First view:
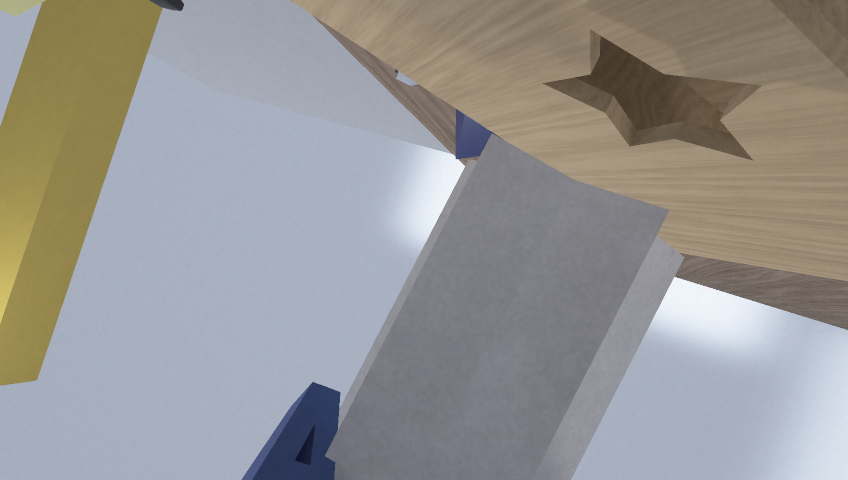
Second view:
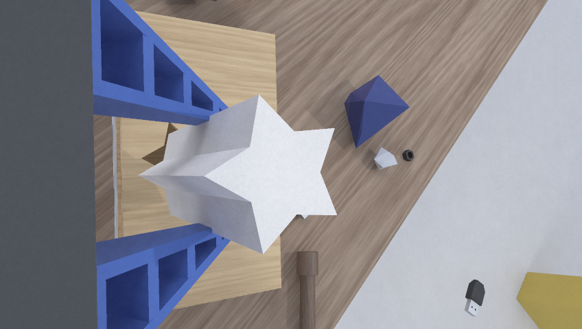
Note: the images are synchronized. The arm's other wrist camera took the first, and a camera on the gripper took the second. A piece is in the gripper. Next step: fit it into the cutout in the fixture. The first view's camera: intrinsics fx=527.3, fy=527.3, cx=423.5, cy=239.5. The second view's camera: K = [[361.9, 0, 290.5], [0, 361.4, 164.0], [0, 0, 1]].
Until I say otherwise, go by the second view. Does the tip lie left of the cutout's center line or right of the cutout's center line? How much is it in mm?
3.9 mm left

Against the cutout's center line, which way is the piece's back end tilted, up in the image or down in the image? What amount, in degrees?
0°

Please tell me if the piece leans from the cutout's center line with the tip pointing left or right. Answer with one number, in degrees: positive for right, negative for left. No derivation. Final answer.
-2

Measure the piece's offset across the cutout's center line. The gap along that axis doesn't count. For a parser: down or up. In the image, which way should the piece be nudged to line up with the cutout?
up

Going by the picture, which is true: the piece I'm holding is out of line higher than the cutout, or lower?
lower

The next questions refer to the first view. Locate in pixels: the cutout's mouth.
(649, 105)

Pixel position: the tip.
(571, 197)

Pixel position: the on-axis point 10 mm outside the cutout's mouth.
(623, 158)

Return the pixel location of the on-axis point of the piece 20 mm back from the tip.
(510, 315)

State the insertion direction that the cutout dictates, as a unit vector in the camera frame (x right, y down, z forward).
[0.45, -0.89, 0.06]

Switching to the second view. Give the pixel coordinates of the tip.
(182, 173)

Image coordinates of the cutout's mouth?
(182, 157)

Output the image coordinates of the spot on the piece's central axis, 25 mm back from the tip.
(198, 173)

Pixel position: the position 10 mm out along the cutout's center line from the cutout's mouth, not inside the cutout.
(186, 157)

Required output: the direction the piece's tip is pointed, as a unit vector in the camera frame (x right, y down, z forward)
[-0.51, 0.02, 0.86]

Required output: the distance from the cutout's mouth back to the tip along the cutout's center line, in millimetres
21.4

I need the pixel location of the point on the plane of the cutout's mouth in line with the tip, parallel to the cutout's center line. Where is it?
(174, 173)

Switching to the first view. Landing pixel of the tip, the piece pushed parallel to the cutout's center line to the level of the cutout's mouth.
(632, 73)
